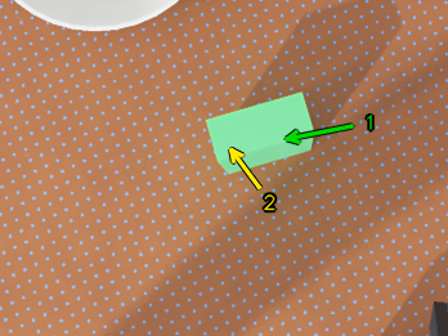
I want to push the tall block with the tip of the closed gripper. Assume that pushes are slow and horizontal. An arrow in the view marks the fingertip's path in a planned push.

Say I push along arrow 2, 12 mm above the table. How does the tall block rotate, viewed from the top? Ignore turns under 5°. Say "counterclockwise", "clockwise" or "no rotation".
clockwise
